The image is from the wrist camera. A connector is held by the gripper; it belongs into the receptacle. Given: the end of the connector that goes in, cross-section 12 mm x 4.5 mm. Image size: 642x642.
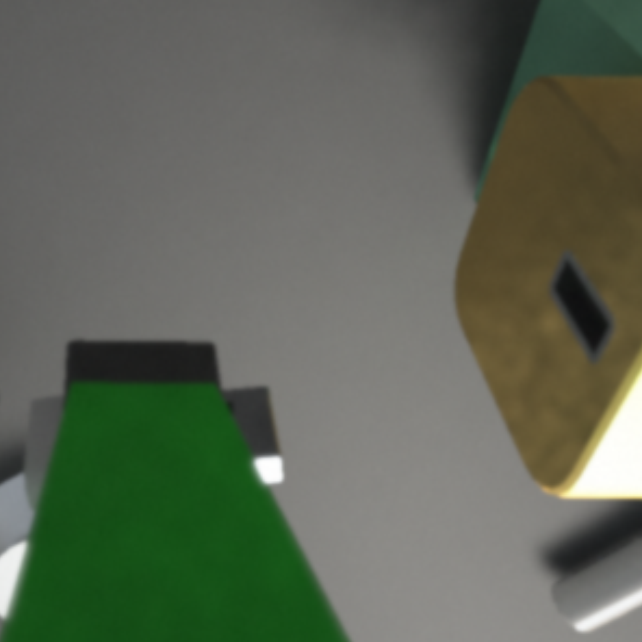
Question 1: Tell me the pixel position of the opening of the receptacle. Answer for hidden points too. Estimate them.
(580, 305)
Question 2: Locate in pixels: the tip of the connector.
(275, 431)
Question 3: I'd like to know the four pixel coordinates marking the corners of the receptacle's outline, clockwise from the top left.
(567, 257), (610, 324), (594, 356), (553, 288)
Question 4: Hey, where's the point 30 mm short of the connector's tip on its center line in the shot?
(36, 452)
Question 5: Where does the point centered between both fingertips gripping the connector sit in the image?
(137, 408)
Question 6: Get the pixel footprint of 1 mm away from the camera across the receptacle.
4.7
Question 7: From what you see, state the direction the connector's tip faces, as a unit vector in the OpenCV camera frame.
[0.99, -0.10, -0.09]
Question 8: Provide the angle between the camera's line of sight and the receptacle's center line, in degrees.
61°
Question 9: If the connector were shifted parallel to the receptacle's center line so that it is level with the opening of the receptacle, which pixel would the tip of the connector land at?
(553, 433)
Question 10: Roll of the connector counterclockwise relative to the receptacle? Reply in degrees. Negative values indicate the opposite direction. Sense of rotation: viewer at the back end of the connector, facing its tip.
0
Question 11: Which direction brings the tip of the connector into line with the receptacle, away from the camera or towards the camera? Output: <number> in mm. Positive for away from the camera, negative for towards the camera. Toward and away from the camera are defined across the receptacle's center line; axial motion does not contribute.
-7
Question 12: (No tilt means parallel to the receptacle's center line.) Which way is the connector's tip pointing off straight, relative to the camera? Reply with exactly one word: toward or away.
toward
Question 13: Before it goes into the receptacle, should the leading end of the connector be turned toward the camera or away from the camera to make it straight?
away
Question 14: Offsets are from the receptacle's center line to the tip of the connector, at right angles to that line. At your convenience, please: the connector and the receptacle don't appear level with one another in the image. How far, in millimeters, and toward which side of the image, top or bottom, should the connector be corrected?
Toward the top, 16 mm
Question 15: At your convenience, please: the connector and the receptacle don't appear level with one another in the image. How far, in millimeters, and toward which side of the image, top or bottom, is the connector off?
Toward the bottom, 16 mm
